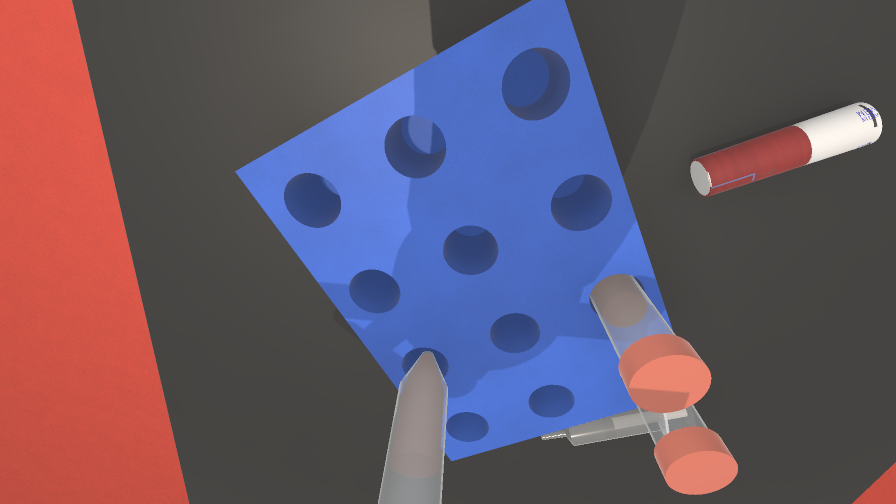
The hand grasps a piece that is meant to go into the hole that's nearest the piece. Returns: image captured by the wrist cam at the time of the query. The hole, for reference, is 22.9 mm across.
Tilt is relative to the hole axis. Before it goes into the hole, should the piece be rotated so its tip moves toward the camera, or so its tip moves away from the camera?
It should be rotated so its tip moves away from the camera.

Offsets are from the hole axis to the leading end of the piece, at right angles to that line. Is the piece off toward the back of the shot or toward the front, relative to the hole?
Toward the front

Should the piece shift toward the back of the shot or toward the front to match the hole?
Toward the back
